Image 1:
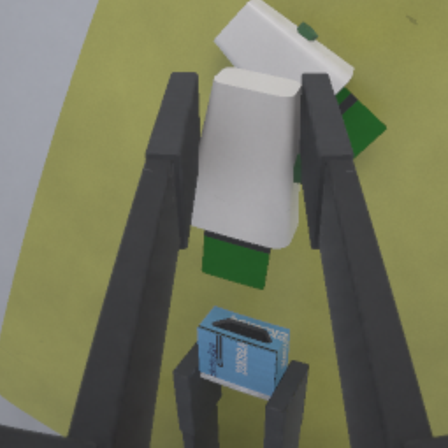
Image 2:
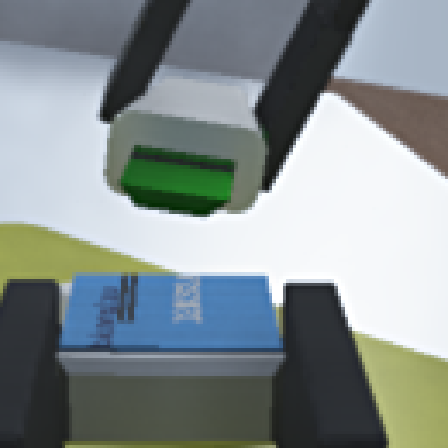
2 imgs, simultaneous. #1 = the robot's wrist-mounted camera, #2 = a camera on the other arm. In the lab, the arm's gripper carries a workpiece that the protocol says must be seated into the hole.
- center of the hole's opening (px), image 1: [243, 329]
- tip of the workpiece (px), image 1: [234, 277]
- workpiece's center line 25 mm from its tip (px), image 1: [243, 202]
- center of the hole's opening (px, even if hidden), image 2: [170, 313]
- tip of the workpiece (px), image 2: [172, 202]
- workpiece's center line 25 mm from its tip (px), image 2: [187, 153]
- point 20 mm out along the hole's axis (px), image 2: [171, 256]
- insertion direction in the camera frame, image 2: [0.02, 0.32, -0.95]
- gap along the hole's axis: 25.7 mm
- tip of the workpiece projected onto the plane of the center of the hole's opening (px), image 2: [172, 268]
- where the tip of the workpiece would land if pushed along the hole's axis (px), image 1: [234, 343]

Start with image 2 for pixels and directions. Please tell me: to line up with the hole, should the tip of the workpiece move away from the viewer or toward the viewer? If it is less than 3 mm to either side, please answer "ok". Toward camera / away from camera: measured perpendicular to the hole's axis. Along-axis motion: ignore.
away

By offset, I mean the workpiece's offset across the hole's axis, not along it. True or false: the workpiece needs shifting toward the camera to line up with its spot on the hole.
False

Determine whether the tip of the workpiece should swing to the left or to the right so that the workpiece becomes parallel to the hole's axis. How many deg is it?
6 degrees right

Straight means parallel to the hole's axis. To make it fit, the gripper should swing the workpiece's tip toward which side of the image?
Right

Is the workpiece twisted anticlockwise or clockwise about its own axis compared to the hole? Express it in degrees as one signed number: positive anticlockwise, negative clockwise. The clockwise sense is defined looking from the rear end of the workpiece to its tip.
7

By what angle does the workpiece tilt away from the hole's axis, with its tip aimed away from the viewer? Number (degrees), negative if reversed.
1

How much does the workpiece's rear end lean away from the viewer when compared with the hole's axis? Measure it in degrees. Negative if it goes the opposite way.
-1

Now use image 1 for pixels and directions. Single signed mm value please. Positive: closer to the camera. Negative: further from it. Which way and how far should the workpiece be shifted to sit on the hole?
-6.0

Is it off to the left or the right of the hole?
left

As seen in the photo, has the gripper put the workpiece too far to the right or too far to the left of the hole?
It has put it too far to the left.
